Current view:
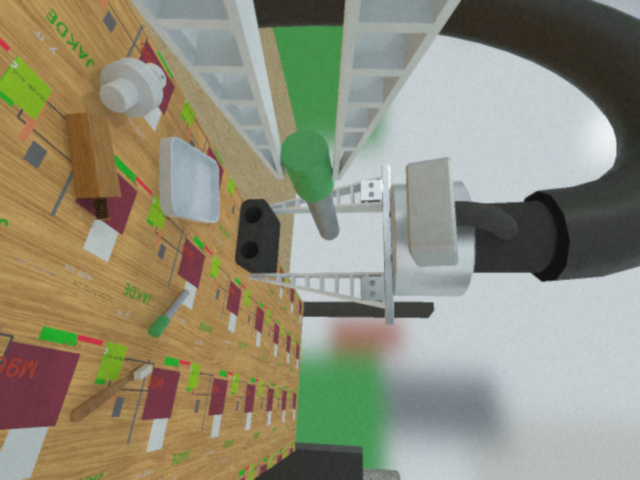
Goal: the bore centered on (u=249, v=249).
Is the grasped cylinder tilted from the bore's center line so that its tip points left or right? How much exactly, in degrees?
right, 1°
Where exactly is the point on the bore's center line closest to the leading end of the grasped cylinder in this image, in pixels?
(236, 239)
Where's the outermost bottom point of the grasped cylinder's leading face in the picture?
(329, 240)
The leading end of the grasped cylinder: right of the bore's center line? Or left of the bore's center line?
right
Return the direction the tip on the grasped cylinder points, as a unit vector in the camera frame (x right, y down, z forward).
[0.14, 0.27, 0.95]
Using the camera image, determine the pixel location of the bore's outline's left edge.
(240, 250)
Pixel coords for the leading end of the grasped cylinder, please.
(329, 230)
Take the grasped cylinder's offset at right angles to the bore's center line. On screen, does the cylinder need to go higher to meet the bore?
No
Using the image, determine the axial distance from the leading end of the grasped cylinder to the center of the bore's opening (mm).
24.8 mm
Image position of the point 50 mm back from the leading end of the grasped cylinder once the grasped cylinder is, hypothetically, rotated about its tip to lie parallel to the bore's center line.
(319, 194)
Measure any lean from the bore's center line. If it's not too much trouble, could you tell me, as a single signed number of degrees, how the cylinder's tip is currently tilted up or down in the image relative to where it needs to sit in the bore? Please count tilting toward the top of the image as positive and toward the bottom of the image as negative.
+2°
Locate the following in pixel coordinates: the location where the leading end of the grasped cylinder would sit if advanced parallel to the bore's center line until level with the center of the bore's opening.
(332, 242)
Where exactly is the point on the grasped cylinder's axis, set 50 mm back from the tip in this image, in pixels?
(318, 197)
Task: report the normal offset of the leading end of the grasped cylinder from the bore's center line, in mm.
60.8 mm
